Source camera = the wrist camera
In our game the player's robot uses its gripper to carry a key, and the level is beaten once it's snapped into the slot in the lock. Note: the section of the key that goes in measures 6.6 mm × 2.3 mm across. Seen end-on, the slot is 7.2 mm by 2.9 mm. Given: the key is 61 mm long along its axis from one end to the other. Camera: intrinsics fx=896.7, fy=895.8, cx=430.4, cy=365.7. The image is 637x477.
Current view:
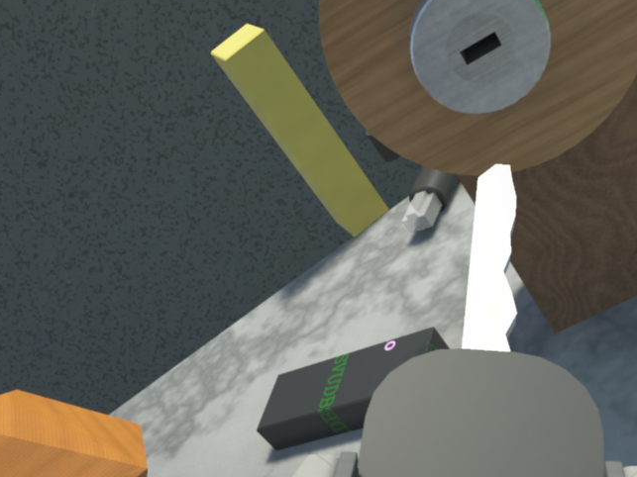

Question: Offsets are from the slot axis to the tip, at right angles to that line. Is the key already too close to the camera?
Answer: No
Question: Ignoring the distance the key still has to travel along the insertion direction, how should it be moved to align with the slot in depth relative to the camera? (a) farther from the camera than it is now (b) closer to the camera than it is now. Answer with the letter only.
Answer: b
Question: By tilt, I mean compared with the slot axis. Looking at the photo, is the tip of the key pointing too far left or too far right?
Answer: It's pointing too far right.
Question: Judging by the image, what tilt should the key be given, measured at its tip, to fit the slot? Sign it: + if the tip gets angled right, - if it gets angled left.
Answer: -12°
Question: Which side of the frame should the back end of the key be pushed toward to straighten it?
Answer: Right
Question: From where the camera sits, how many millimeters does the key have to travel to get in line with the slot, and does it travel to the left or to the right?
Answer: 1.2 mm, to the right
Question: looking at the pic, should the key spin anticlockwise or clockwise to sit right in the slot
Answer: anticlockwise
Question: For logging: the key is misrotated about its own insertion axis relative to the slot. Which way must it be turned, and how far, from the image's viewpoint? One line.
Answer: counterclockwise 30 degrees
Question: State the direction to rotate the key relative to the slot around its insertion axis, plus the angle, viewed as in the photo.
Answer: counterclockwise, 30°
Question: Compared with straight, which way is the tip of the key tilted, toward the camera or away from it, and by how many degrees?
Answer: Toward the camera, 13°
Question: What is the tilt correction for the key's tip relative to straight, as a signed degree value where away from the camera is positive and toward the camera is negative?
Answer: +13°
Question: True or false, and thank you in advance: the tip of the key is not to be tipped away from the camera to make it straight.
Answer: False
